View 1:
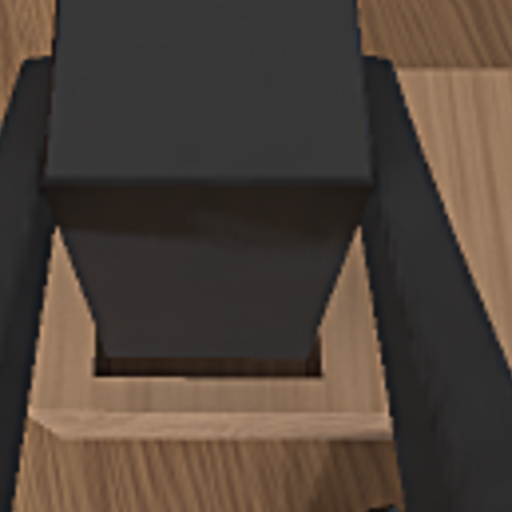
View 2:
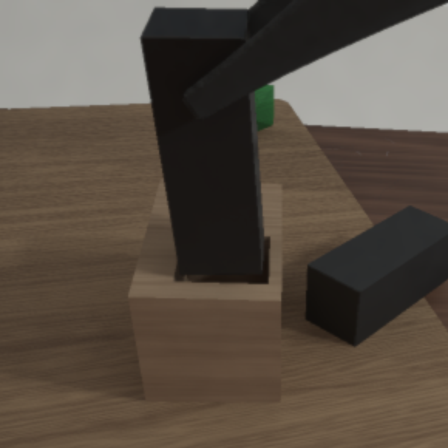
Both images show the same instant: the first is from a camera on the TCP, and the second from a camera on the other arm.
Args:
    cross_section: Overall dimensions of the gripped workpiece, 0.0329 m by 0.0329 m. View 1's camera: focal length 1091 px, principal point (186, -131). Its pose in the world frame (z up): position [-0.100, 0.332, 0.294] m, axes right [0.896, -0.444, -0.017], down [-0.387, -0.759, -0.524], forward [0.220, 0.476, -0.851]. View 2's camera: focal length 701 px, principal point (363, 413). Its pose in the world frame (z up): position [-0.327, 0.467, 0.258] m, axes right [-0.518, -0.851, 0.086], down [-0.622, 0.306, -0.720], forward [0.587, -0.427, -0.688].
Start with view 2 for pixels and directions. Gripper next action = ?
Swing the gripped workpiece's back end 3° right, pivoting on its tip. Then slide it straight in.
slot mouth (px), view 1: (207, 258)
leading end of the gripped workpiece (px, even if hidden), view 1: (206, 256)
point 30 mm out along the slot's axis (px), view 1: (207, 215)
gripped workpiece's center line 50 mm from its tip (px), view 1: (206, 155)
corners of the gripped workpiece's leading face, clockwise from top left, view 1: (118, 166), (294, 166), (303, 355), (110, 354)
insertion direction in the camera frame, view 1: [0.02, 0.52, 0.85]
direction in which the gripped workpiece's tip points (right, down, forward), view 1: [0.02, 0.57, 0.82]
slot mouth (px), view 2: (224, 257)
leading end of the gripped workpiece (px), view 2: (223, 254)
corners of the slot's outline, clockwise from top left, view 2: (182, 233), (270, 236), (269, 284), (173, 281)
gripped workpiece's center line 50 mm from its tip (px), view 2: (210, 135)
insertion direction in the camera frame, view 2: [-0.09, 0.72, 0.69]
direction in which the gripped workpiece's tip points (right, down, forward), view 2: [-0.04, 0.72, 0.69]
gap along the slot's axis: 1.9 mm
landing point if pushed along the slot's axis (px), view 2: (224, 258)
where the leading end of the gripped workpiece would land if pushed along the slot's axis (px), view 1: (206, 258)
